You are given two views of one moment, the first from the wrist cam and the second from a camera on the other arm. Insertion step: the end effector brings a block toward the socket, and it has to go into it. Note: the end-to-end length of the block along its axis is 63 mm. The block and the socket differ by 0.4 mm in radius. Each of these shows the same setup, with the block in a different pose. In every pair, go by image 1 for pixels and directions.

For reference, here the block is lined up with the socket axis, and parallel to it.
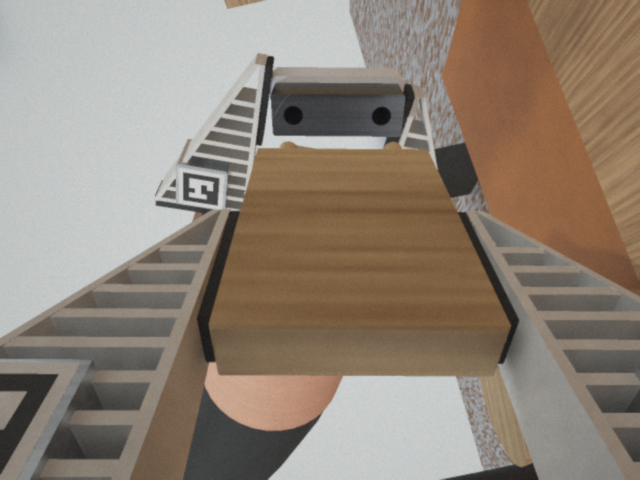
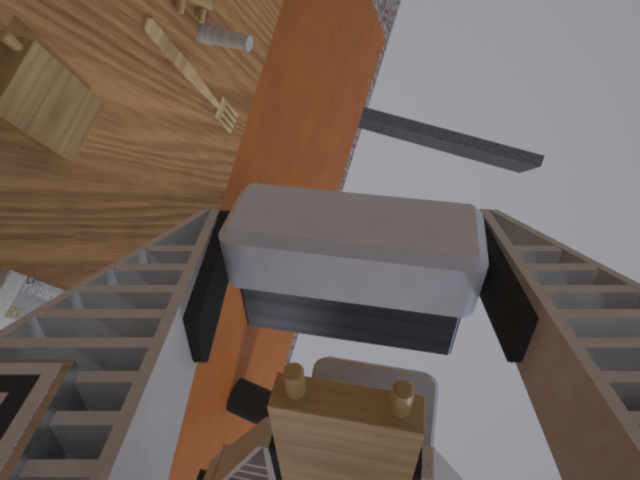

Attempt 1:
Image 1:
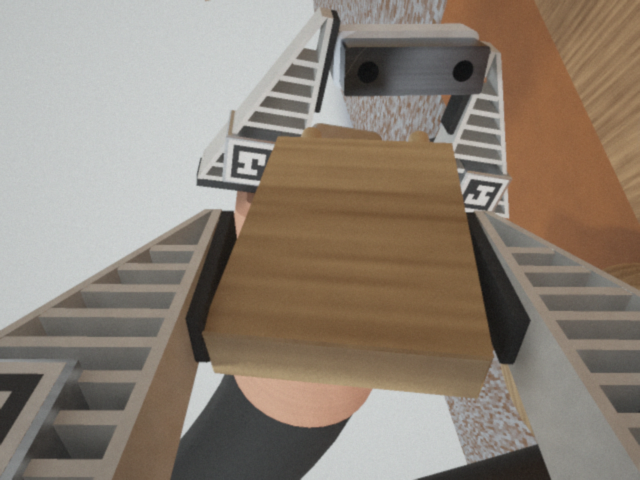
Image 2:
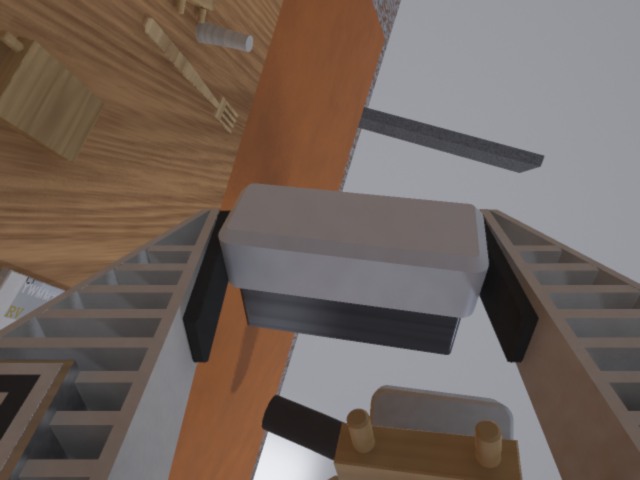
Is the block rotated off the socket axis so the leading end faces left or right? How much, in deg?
right, 11°
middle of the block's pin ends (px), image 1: (364, 136)
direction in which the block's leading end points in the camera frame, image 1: [0.12, -0.65, 0.75]

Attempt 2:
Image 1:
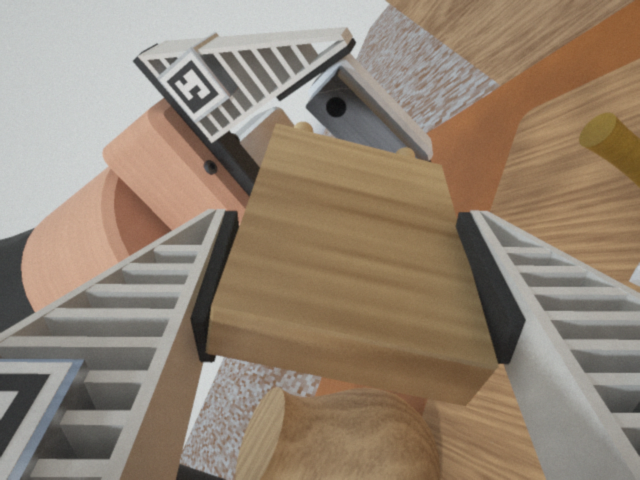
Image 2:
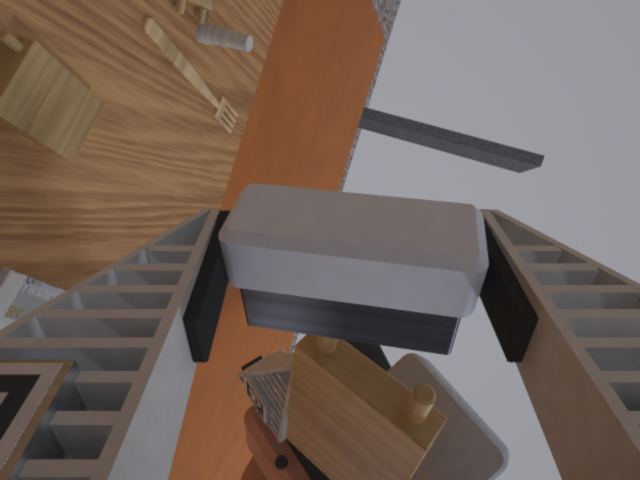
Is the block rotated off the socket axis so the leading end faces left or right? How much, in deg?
left, 5°
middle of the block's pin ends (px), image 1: (354, 142)
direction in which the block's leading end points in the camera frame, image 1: [0.07, -0.62, 0.79]

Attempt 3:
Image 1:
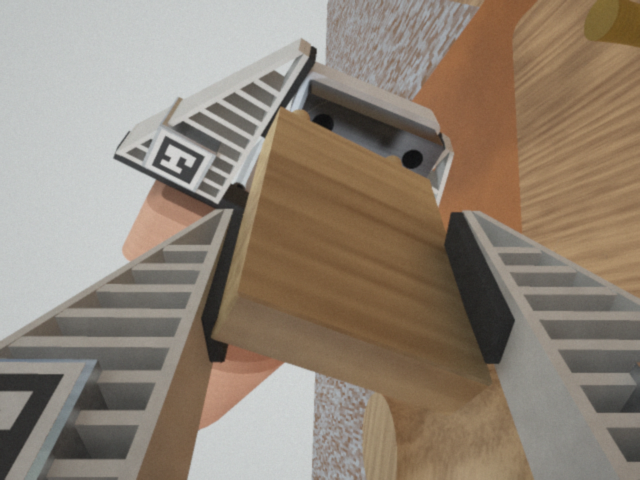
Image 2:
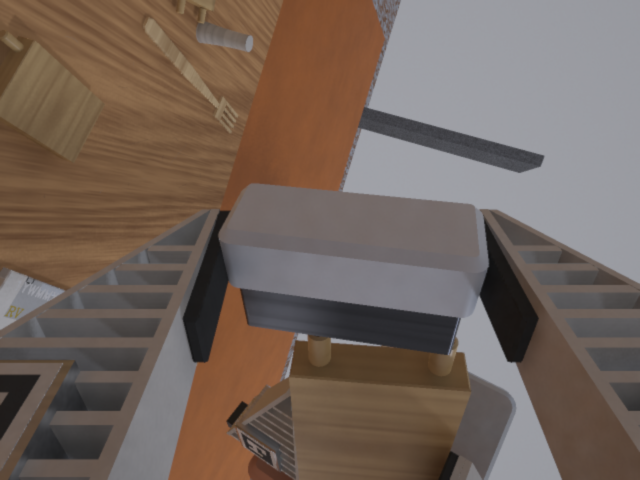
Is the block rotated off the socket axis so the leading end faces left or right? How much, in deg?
right, 1°
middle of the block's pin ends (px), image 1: (347, 141)
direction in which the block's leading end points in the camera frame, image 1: [0.03, -0.62, 0.78]

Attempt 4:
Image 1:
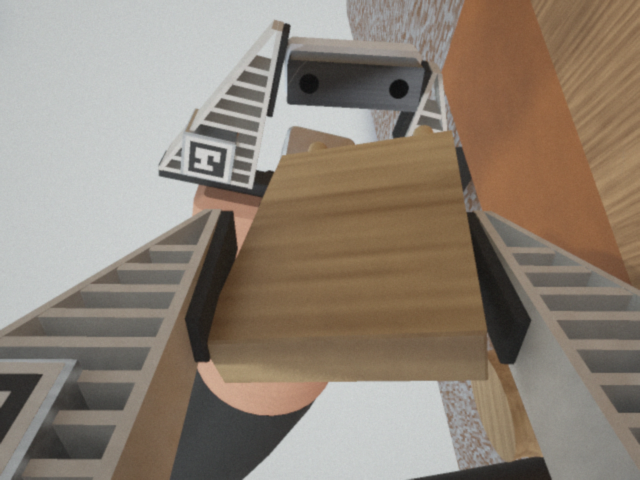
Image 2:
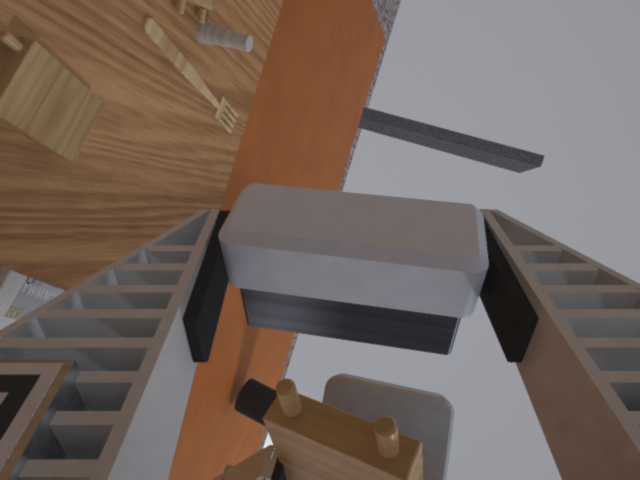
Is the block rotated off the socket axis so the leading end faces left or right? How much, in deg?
right, 9°
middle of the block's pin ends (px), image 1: (369, 141)
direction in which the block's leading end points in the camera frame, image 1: [0.15, -0.62, 0.77]

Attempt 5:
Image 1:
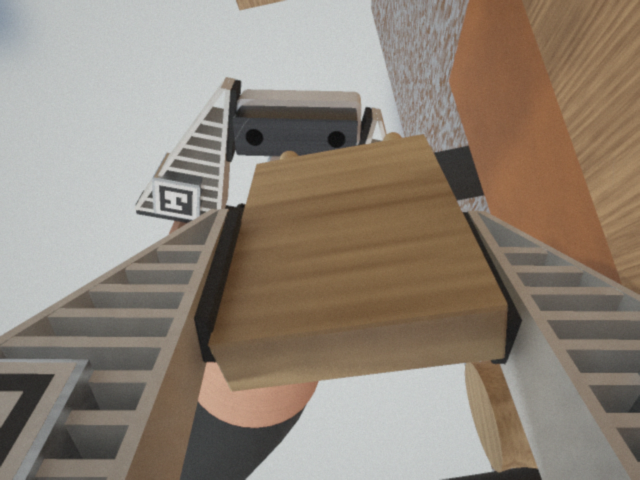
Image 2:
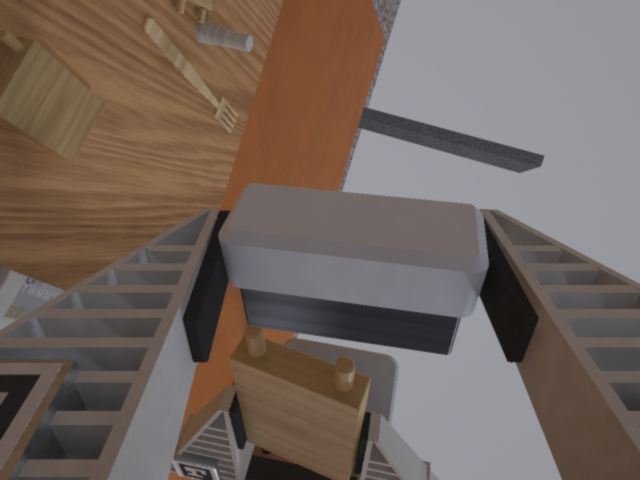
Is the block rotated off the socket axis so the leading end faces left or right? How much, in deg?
left, 2°
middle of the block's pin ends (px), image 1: (340, 149)
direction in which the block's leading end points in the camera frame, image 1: [0.00, -0.57, 0.82]
